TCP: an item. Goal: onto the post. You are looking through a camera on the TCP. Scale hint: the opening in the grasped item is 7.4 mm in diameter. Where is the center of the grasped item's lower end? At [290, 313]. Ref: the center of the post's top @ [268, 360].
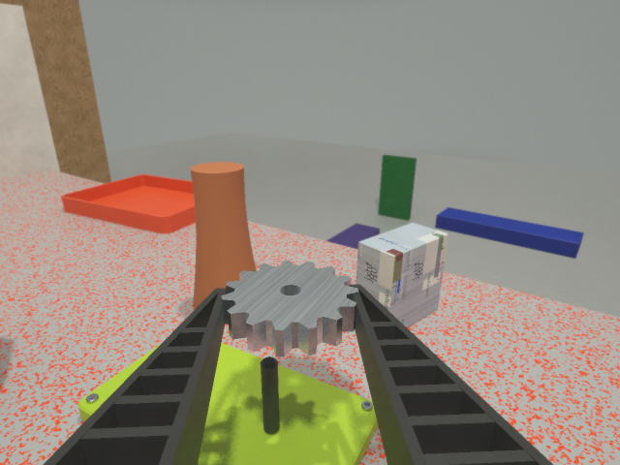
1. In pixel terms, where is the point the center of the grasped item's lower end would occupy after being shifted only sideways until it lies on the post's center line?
[267, 318]
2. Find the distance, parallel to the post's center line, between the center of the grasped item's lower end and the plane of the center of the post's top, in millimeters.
17.9 mm
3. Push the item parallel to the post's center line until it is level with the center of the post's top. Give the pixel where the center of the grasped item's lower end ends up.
[291, 355]
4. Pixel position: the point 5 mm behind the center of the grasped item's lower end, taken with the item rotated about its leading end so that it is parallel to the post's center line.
[290, 301]
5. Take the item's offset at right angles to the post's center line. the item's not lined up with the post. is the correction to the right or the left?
to the left
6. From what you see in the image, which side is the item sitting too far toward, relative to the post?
The right
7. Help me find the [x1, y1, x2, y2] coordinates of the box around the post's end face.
[263, 356, 274, 364]
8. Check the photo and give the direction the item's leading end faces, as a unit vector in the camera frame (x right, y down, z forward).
[0.01, 0.92, 0.39]
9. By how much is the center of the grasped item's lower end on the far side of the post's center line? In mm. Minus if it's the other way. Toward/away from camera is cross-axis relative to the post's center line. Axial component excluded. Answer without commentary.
2.5
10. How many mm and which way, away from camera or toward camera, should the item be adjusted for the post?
2.5 mm toward the camera.
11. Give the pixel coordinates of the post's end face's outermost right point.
[274, 360]
